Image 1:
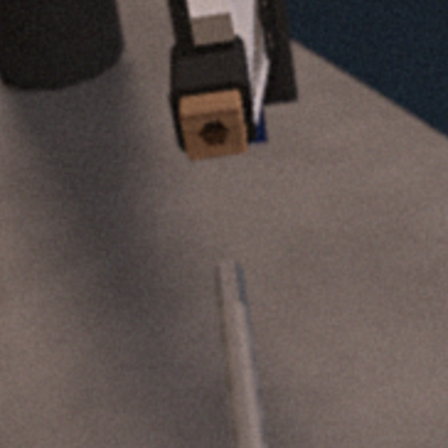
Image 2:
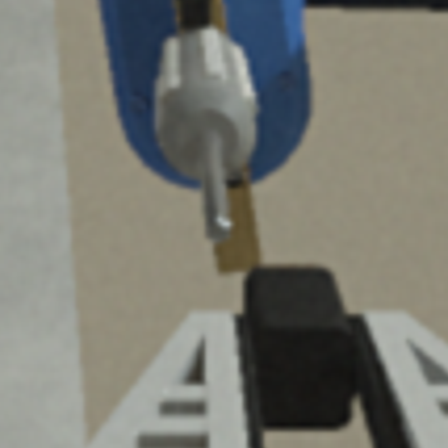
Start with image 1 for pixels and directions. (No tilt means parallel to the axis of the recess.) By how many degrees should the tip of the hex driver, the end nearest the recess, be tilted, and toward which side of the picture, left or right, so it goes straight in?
2° to the right
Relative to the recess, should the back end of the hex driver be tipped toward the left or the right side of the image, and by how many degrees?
Toward the left side, 2 degrees
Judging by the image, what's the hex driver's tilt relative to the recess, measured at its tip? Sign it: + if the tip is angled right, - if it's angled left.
-2°
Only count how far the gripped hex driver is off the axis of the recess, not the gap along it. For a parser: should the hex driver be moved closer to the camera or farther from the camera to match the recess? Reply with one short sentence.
It should be moved closer to the camera.
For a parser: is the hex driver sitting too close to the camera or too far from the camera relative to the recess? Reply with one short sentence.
It is too far from the camera.
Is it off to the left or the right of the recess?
right
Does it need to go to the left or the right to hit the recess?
left
